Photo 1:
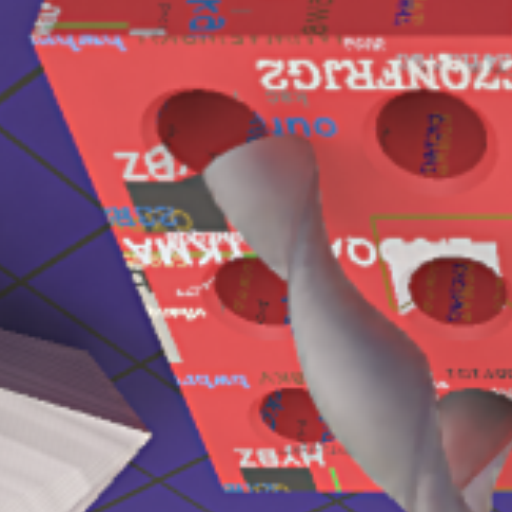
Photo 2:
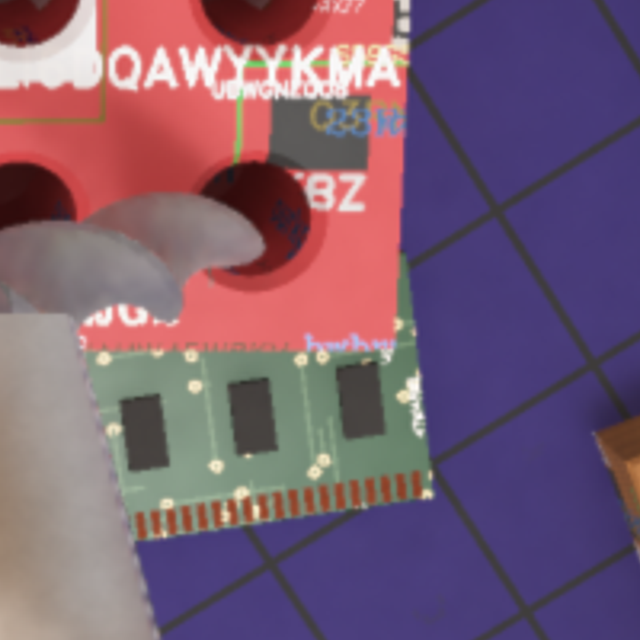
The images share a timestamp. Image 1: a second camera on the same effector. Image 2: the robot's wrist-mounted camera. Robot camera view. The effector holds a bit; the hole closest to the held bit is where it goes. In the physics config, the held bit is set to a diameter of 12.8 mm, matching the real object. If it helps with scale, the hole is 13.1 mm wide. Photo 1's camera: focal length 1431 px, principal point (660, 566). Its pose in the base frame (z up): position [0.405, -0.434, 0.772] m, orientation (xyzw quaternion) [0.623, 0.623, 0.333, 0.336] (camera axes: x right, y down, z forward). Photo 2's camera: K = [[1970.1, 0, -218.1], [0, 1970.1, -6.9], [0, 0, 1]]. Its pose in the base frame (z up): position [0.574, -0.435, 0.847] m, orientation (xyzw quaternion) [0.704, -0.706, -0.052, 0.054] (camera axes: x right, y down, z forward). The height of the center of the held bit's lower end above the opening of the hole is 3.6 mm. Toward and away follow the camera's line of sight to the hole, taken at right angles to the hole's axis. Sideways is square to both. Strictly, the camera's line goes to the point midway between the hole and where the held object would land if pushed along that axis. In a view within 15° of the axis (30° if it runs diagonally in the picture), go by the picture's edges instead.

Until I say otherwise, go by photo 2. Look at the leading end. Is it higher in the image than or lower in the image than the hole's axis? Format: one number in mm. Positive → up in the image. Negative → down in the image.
-0.9
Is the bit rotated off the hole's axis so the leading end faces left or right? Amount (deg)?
Right, 28°
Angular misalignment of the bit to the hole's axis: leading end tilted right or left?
Right
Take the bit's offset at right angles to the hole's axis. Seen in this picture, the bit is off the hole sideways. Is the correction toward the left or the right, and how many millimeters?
Toward the right, 6.1 mm
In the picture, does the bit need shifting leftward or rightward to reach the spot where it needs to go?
It needs shifting rightward.
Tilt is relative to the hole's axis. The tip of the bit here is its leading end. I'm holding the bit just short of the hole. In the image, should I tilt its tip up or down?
Up
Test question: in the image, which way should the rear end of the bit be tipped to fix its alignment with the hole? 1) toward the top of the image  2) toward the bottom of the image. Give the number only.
2
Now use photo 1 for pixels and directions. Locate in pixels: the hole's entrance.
(211, 143)
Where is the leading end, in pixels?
(256, 158)
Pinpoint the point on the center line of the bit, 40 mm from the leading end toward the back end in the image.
(395, 428)
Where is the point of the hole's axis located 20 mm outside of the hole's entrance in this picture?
(179, 267)
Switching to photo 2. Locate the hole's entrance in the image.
(254, 222)
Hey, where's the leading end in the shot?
(205, 239)
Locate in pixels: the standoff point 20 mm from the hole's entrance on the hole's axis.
(303, 275)
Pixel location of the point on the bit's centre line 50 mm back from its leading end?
(41, 297)
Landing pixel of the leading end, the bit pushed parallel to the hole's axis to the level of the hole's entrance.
(198, 230)
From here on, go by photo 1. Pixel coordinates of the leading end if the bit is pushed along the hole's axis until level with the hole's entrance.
(261, 137)
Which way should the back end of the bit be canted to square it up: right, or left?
It should be canted left.
